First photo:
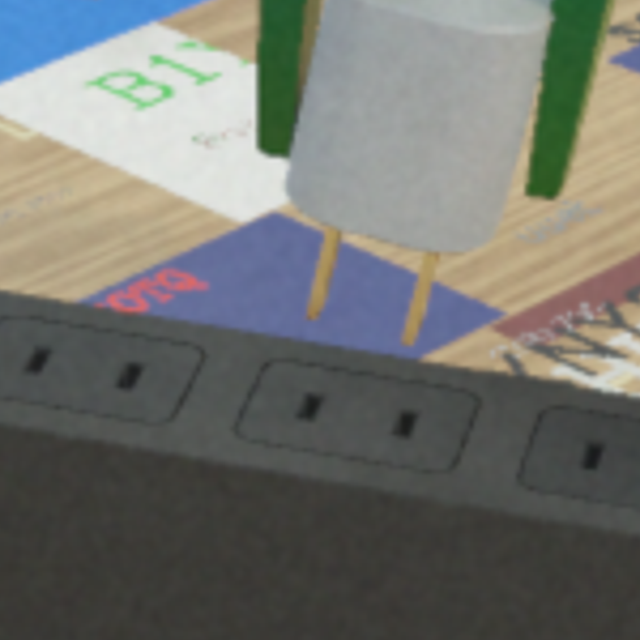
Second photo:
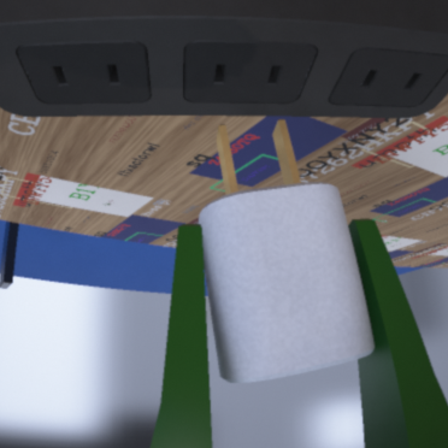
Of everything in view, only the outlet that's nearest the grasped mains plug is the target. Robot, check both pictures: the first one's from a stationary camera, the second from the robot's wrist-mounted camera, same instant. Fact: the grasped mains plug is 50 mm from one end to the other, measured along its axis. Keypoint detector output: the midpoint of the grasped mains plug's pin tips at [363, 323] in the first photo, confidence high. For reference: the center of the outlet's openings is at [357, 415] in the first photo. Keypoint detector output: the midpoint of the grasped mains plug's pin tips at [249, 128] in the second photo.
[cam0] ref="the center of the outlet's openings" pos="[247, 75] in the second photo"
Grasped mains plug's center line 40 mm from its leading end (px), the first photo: [431, 45]
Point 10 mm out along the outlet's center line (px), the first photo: [365, 348]
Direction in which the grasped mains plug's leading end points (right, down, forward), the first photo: [-0.11, 0.81, 0.58]
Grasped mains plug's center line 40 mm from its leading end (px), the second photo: [287, 318]
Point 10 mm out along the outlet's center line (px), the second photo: [251, 111]
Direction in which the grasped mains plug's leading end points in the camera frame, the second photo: [-0.13, -0.88, 0.45]
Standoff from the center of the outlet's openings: 13.9 mm
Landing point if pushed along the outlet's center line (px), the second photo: [244, 76]
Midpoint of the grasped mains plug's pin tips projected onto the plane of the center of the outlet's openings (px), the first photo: [352, 416]
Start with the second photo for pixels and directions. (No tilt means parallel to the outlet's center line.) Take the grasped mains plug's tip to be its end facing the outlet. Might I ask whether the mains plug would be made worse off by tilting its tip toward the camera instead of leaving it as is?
Yes
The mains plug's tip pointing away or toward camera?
toward
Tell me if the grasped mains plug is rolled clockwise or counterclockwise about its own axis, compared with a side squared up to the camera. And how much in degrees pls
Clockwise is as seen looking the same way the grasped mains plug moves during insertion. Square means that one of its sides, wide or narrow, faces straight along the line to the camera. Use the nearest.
Clockwise, 14°
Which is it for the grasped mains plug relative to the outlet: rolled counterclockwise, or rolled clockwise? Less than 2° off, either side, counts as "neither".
neither
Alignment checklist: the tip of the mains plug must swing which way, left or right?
right
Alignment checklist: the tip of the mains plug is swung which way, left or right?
left
